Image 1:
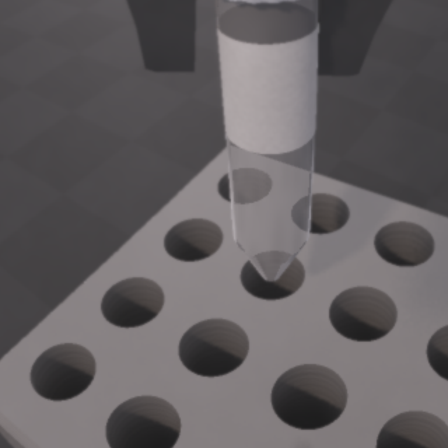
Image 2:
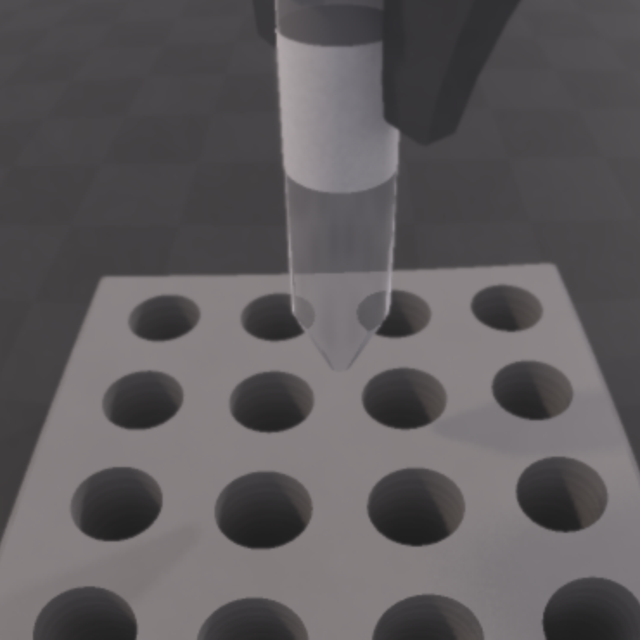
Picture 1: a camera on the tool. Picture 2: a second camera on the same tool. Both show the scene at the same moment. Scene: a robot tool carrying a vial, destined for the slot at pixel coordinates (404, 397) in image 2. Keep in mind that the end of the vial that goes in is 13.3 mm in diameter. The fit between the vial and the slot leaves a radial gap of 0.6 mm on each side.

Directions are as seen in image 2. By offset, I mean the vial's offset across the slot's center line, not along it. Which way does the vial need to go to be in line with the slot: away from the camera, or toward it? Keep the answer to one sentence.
It needs to go away from the camera.

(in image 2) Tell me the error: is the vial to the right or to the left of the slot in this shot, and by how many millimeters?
To the left, 10 millimeters

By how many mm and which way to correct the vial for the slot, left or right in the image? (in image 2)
10 mm right

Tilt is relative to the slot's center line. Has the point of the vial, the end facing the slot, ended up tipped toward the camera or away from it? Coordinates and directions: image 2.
Away from it

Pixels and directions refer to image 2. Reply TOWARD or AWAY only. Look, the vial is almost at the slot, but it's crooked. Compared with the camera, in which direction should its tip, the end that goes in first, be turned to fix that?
TOWARD

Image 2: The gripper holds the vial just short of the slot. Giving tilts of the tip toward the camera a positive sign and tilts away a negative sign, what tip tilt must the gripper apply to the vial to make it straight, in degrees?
+2.8°
